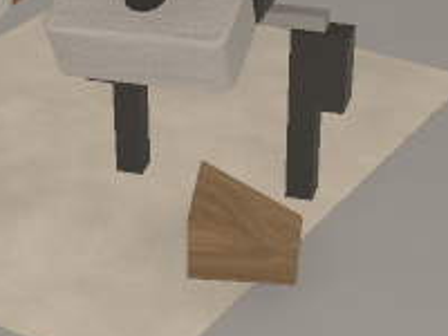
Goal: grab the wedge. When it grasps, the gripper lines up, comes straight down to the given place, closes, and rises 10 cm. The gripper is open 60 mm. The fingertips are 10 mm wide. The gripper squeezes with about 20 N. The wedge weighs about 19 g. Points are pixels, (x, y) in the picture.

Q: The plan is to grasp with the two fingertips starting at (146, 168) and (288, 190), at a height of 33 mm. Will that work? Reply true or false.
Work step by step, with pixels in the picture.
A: Way in: clear.
Between the pads: nothing. They close 5 mm short of it.
Answer: false
